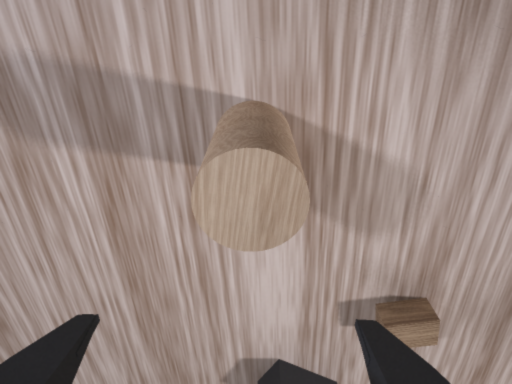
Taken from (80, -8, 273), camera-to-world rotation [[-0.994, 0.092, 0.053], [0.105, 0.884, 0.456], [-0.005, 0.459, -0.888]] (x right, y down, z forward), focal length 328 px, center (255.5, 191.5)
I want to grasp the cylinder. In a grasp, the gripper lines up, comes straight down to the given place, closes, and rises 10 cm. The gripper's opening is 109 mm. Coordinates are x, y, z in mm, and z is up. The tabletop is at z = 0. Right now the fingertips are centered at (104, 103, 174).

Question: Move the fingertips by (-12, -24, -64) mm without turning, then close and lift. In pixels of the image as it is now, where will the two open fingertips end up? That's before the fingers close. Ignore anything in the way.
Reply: (154, 193) and (347, 198)

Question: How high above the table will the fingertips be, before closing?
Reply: 110 mm

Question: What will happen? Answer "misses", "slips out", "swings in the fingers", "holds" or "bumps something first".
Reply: holds

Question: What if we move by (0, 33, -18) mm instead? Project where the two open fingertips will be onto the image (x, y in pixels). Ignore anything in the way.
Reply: (134, 335) and (344, 339)

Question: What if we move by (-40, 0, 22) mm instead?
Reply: (180, 357) and (481, 363)
